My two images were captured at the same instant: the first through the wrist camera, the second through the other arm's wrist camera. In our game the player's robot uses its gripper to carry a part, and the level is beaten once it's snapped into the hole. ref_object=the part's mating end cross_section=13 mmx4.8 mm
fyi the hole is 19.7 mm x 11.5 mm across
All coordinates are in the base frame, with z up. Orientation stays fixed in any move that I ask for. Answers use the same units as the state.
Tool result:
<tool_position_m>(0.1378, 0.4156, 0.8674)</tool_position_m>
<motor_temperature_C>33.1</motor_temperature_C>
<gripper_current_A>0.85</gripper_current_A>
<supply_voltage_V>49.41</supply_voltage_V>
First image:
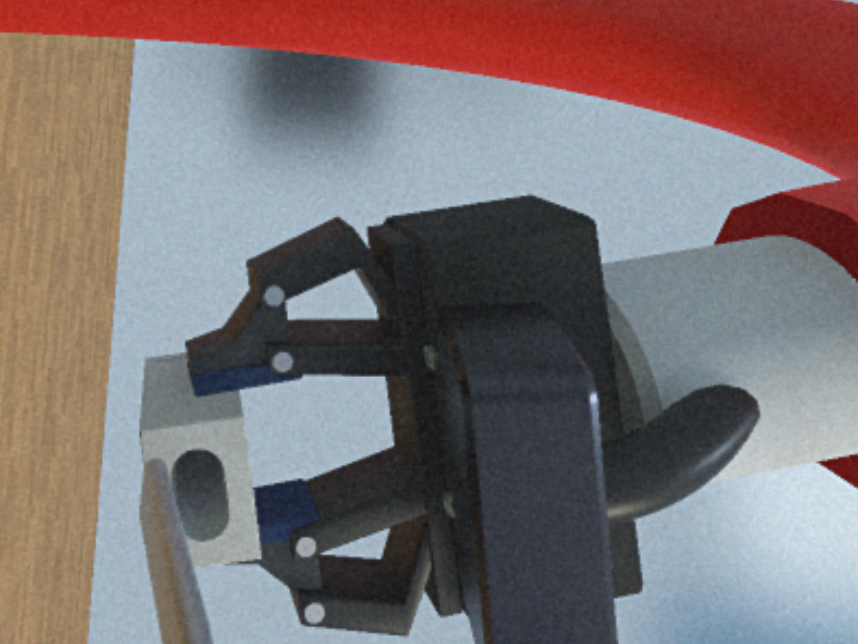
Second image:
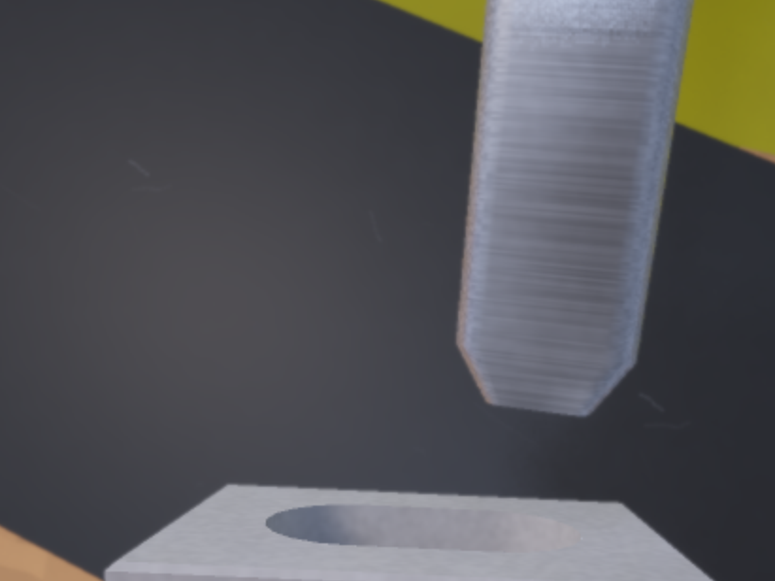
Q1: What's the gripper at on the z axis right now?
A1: 0.8674
